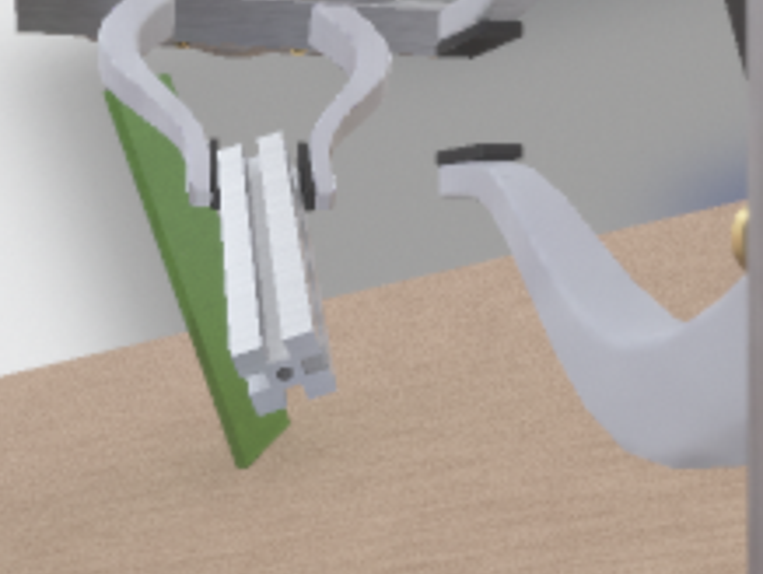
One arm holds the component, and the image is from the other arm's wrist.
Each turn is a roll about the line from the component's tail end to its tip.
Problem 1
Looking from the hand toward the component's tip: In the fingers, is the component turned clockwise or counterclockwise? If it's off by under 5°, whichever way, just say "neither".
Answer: Clockwise
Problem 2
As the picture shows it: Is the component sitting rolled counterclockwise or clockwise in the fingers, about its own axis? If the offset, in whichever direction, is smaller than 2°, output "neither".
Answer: Counterclockwise
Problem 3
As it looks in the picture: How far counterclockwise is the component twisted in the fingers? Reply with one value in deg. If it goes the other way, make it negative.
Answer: 23
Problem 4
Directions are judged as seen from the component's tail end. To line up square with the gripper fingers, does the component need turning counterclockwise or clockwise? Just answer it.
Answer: Counterclockwise
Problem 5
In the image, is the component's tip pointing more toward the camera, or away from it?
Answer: Toward
